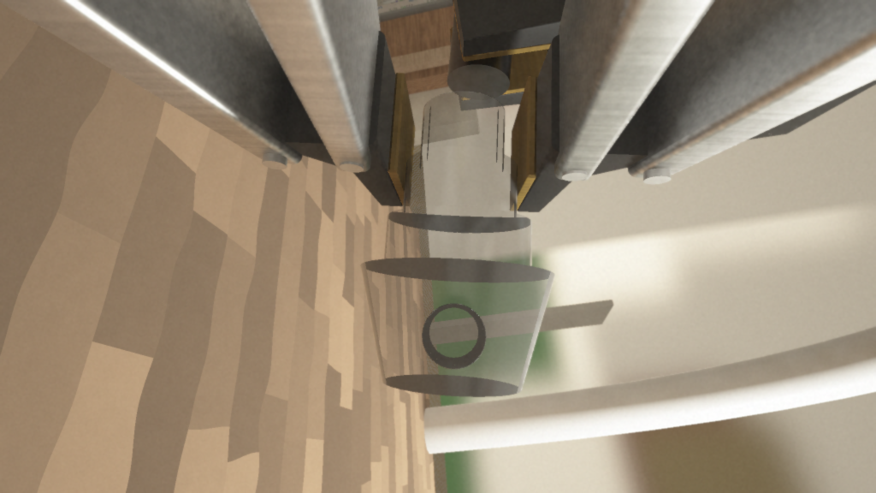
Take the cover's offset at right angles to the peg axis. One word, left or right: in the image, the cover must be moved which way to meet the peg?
right

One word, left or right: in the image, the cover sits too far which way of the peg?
left

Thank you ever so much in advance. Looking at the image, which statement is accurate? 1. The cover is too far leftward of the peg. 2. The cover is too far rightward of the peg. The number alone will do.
1

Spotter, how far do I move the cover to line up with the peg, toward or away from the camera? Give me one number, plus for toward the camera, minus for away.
-3.3 mm

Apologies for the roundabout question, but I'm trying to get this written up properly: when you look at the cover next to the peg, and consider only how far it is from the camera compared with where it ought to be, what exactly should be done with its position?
Move it farther from the camera

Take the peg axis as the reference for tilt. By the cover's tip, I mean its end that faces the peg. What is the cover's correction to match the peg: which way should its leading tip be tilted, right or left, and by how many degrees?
Right, 3 degrees

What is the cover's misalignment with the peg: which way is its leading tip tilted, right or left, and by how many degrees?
Left, 3 degrees
